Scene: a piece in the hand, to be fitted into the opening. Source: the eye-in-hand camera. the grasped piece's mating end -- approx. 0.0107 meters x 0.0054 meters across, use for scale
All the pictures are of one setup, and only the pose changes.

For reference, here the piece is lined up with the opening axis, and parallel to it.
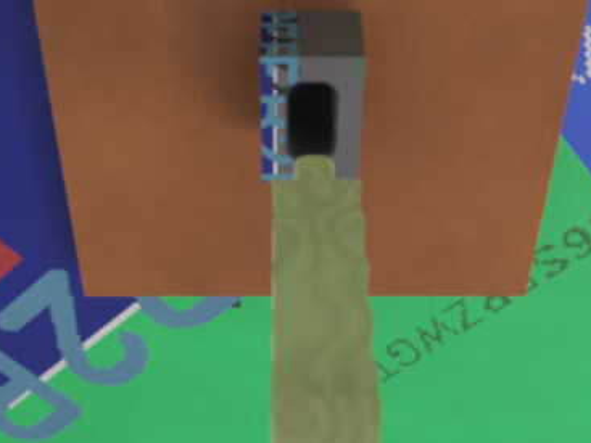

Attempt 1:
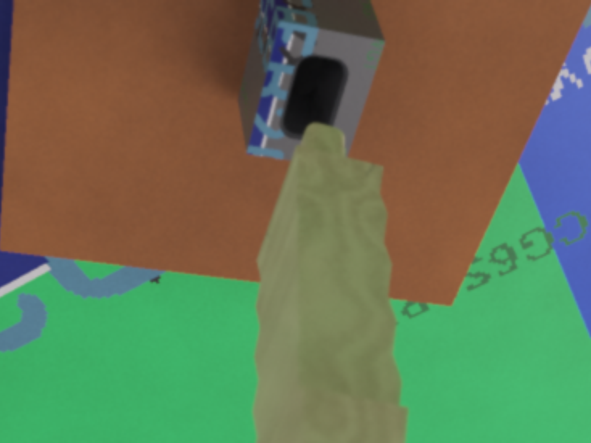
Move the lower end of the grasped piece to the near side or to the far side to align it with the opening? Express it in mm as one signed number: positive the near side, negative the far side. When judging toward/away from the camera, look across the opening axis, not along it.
1
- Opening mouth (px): (313, 99)

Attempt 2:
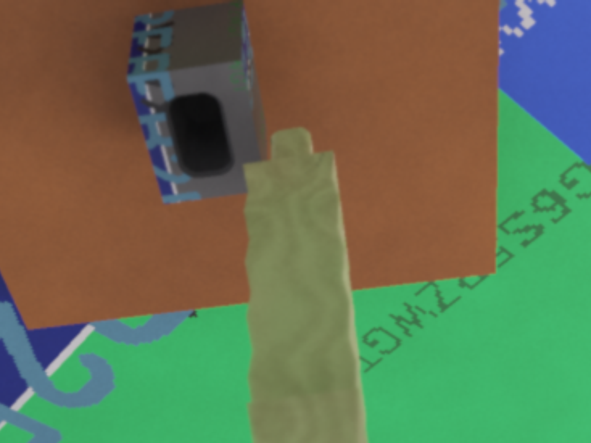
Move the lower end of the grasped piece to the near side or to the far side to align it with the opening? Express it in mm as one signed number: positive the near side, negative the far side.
2
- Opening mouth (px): (200, 136)
